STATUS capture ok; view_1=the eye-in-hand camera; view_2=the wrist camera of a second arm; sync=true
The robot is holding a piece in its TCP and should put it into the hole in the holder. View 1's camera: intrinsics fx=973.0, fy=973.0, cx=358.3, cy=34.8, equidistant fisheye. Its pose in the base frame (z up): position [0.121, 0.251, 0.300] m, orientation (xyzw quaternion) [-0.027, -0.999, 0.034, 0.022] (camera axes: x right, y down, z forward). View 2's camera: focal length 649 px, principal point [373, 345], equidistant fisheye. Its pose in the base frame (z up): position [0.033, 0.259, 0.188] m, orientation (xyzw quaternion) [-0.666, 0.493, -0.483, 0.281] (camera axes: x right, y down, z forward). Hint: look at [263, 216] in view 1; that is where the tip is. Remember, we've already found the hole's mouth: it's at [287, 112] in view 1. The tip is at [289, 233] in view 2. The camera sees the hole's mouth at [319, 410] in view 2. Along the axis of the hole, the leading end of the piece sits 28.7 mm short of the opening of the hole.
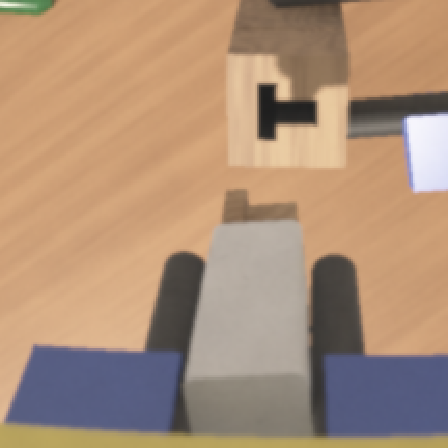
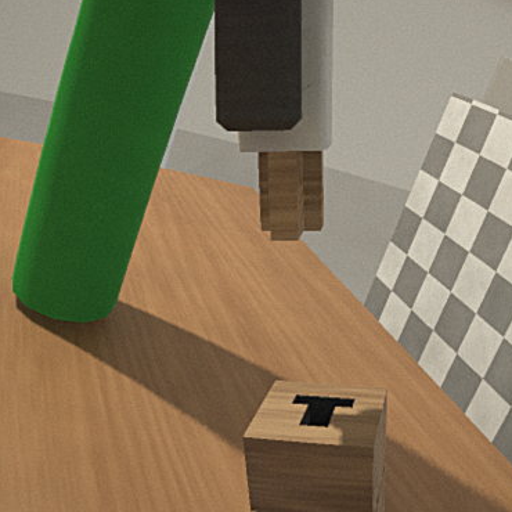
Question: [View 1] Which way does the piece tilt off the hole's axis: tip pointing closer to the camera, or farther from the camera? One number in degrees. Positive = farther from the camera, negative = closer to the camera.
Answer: 0

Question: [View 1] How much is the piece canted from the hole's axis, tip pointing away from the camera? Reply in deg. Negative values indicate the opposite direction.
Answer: 0

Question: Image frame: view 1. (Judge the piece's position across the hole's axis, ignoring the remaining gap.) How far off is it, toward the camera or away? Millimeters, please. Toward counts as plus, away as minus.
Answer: -5 mm

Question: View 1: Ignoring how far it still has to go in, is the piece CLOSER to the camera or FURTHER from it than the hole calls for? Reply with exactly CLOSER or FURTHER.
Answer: FURTHER

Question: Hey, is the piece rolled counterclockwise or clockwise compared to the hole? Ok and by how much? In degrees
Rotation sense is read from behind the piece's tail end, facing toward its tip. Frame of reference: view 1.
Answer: 5° counterclockwise

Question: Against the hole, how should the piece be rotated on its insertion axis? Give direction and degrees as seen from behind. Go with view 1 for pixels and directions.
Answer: Clockwise 5°
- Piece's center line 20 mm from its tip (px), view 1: [259, 291]
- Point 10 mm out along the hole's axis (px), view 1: [286, 135]
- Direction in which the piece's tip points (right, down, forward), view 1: [-0.06, -0.30, 0.95]
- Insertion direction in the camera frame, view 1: [-0.06, -0.29, 0.95]
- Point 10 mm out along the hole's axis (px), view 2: [318, 355]
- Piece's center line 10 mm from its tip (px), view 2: [287, 169]
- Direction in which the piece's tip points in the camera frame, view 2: [0.00, 0.92, 0.39]
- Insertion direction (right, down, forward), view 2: [-0.01, 0.92, 0.39]
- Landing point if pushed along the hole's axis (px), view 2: [295, 400]
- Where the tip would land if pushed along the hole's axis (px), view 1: [269, 138]
